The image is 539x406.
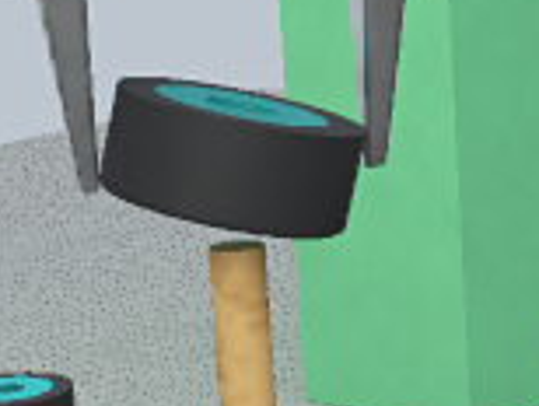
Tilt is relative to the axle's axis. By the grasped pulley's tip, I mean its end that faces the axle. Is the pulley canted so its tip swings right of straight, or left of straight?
Left

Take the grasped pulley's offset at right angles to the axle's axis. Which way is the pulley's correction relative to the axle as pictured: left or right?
Right

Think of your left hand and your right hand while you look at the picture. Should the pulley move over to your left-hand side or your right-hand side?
It should move over to the right-hand side.

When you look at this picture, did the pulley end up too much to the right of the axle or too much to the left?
left
